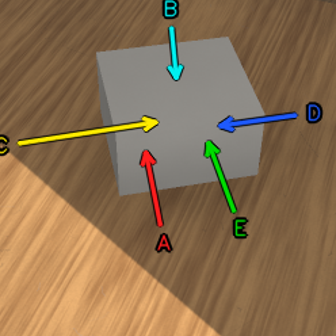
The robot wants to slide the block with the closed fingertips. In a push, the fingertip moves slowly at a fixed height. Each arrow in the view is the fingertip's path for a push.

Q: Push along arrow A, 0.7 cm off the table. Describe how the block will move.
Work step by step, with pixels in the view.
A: The push goes from (160, 224) to (145, 152).
In the view, it goes mostly up.
The center of mass is at (176, 112). Projected to the push's height, it's at (175, 128).
The push's line passes left of the center of mass.
Pushing up, left of the center of mass, turns it clockwise.
Answer: It slides, and turns clockwise by about 15° (seen from above).
